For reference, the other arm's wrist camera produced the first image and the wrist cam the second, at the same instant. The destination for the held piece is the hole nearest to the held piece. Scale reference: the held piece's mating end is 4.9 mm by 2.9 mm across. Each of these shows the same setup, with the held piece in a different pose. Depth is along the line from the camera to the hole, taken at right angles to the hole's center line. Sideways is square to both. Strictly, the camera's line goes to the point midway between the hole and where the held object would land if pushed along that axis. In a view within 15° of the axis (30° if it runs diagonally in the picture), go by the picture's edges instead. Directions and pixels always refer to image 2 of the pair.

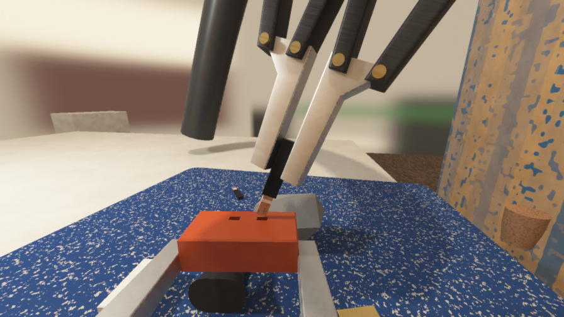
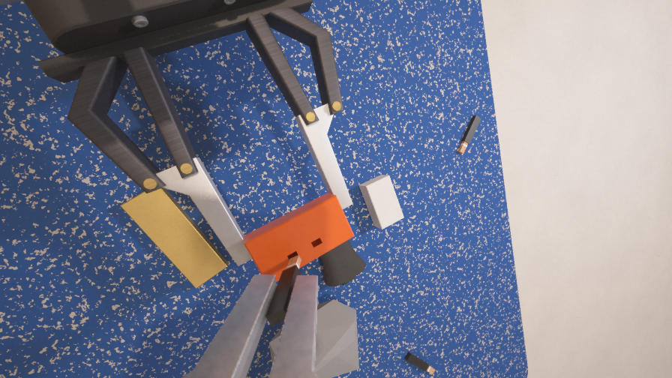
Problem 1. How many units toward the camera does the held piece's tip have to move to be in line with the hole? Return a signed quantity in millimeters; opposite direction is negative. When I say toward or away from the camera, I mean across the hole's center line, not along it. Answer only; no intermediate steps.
1

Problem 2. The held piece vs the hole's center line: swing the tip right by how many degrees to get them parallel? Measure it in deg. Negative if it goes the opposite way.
-21

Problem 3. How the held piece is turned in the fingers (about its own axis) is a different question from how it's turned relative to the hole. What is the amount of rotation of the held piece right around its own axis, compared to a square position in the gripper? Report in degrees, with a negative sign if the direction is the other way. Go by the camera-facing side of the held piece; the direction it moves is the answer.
-27

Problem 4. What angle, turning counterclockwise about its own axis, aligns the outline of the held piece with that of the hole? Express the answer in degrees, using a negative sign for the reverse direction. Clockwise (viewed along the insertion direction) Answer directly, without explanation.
-2

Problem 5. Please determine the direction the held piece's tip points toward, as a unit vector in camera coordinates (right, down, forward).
[-0.02, -0.26, 0.97]

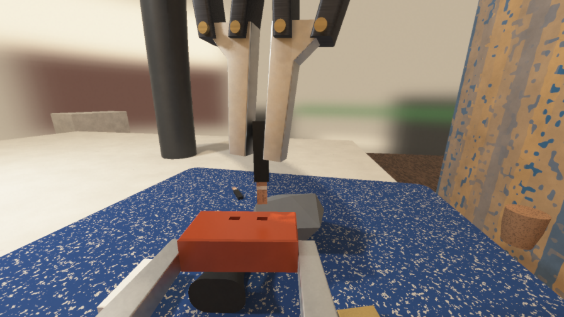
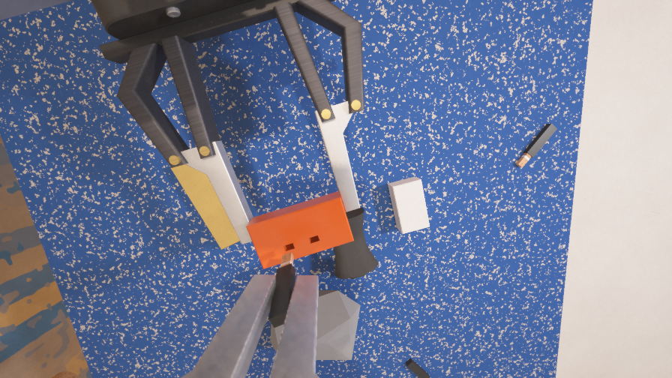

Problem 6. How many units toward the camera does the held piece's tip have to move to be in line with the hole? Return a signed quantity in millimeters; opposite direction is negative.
1

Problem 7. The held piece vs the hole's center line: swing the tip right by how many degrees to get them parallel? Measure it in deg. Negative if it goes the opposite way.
5

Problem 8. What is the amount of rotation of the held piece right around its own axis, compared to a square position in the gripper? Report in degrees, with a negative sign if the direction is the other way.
-22

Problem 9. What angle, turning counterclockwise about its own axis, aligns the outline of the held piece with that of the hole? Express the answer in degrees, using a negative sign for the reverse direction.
-4

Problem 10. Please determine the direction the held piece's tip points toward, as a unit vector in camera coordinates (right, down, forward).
[-0.14, -0.33, 0.93]

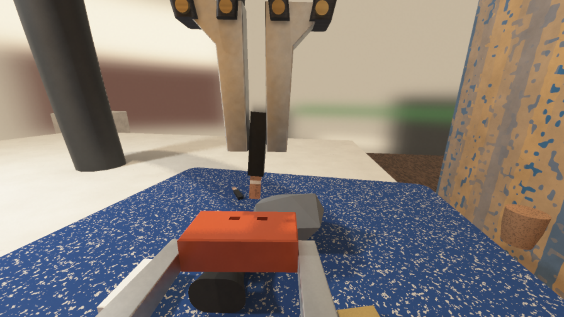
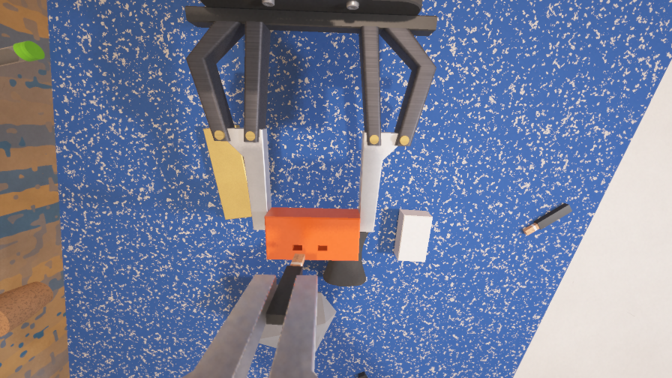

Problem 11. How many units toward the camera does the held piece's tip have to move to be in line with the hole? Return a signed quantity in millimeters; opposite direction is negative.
-2

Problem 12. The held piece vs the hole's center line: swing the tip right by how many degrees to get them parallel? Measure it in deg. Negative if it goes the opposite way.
-3

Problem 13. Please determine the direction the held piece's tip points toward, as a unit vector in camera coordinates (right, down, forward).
[0.05, -0.32, 0.94]
